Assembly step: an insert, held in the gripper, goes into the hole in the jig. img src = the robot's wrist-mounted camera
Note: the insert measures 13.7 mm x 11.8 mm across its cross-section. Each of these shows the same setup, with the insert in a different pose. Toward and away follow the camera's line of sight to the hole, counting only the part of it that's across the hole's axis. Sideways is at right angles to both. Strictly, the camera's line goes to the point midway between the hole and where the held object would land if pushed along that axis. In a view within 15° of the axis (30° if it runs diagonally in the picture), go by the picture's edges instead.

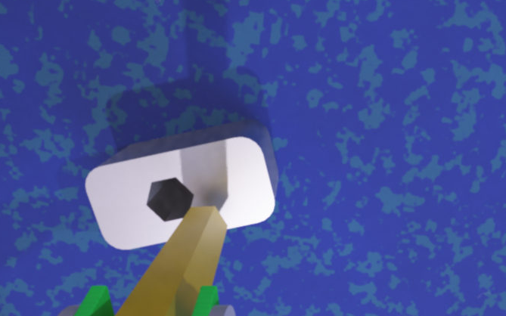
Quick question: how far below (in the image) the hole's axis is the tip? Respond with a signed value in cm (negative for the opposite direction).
+0.50

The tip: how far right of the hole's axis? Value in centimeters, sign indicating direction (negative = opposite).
+1.19

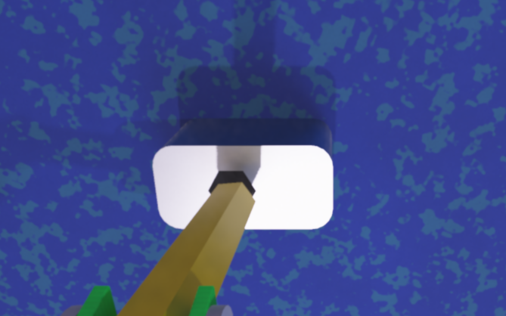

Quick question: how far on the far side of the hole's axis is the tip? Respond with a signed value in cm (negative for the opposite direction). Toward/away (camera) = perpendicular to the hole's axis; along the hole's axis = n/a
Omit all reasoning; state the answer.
-0.17

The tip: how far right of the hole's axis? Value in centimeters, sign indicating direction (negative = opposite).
+0.17

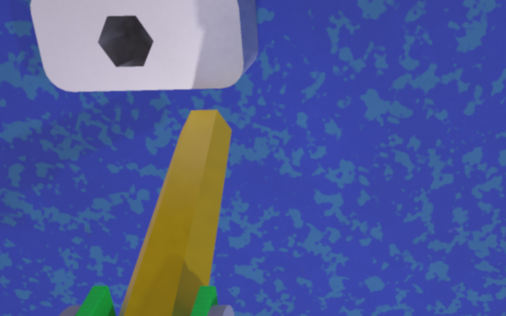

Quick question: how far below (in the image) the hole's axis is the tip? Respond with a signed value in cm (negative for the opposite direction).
+2.24

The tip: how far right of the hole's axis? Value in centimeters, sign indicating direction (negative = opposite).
+2.12

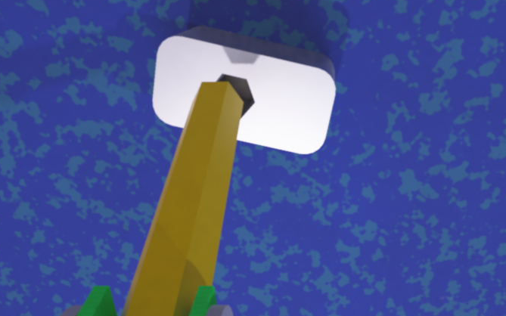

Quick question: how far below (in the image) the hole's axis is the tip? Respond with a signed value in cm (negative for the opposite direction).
-0.41

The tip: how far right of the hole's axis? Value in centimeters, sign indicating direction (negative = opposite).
+0.08

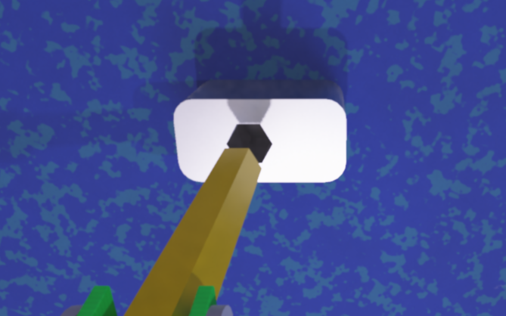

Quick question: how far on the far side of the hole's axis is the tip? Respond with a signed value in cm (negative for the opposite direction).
0.00

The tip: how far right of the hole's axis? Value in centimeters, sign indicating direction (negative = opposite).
0.00

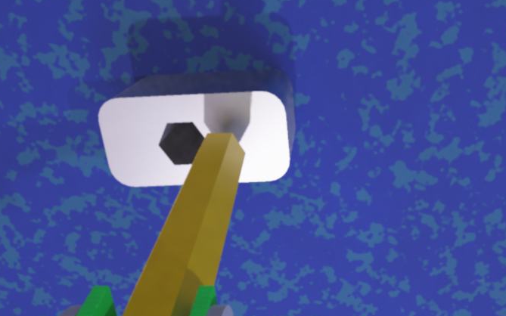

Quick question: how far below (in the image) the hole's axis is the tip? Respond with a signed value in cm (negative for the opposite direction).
-0.08

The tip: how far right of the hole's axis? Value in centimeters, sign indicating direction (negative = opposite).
+1.34

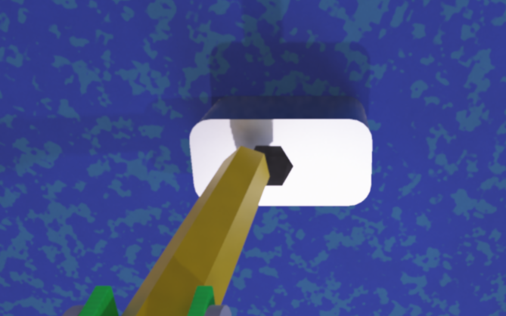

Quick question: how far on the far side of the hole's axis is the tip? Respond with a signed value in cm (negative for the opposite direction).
-0.14

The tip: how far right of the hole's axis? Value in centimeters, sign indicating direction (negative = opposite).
-0.60

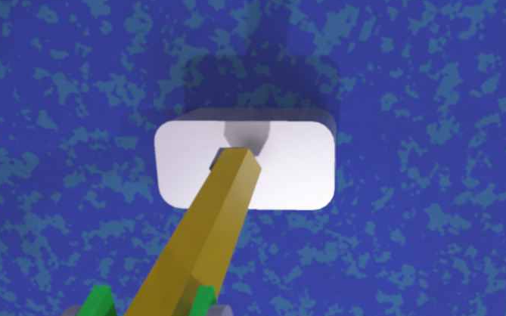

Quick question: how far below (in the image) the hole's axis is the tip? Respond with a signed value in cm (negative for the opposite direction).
-0.32

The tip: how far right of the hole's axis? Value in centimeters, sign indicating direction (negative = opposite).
+0.42
